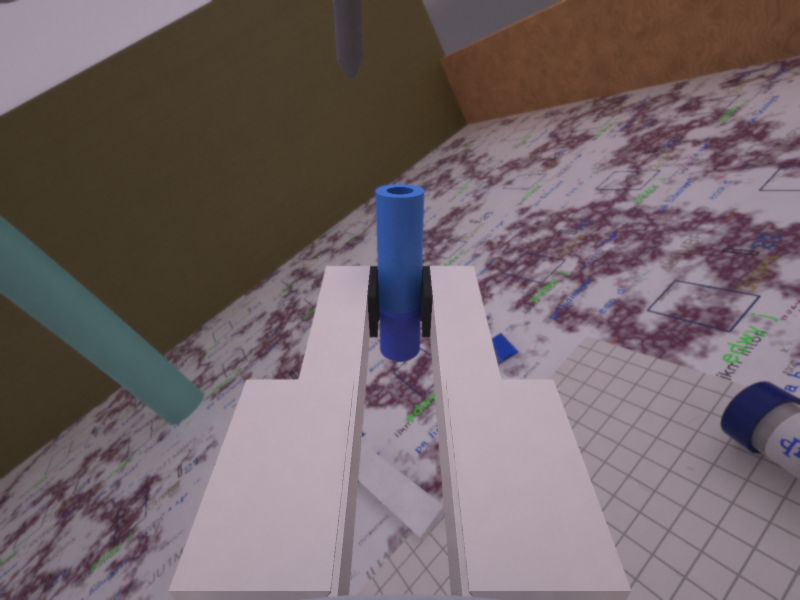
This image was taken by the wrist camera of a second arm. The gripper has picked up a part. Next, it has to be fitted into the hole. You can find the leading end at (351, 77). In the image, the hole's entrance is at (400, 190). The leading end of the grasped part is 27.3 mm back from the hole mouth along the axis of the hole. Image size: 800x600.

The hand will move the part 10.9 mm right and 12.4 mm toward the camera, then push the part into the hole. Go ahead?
Not yet. That move goes the wrong way. Shift the part 10.9 mm right and 12.4 mm away from the camera. Then push it straight in.
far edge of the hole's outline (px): (399, 186)
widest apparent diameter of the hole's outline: 27 px
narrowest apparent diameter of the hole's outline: 8 px
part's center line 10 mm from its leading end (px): (348, 20)
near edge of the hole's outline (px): (400, 194)
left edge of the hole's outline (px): (386, 190)
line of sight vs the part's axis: 88°
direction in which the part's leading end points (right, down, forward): [0.00, 0.87, 0.50]
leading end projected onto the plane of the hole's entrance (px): (357, 205)
